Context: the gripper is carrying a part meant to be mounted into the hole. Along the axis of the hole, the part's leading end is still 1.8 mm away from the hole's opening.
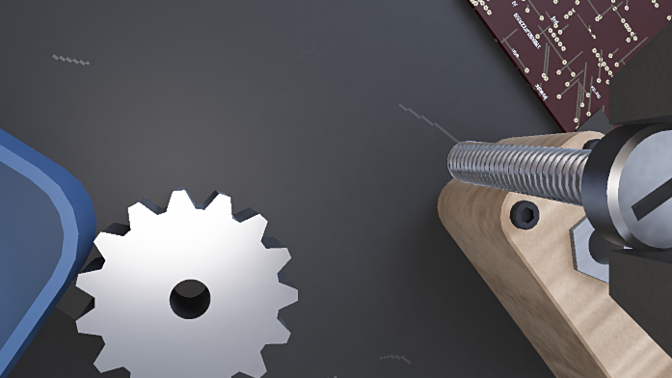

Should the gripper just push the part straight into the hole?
Not yet. Tilt the part's back end 4 deg up in the image and 3 deg towards the camera, pivoting on its leading end. Shift the part 13 mm down in the image and 34 mm away from the camera. Then guide it straight in.

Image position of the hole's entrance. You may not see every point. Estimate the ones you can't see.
[606, 244]

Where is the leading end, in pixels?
[464, 161]

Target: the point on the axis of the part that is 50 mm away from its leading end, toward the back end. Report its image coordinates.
[651, 187]

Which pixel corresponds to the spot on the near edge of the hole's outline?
[588, 242]

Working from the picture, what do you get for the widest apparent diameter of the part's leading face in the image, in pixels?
40 px

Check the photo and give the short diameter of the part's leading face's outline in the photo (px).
36 px

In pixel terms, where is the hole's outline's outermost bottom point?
[604, 264]

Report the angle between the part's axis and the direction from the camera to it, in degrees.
26 deg

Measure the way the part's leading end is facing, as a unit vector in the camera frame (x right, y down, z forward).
[-0.27, -0.08, 0.96]

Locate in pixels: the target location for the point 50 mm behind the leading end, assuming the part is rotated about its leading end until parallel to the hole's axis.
[636, 158]

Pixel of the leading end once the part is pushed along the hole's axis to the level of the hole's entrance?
[460, 161]

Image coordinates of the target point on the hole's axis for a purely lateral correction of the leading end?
[611, 245]
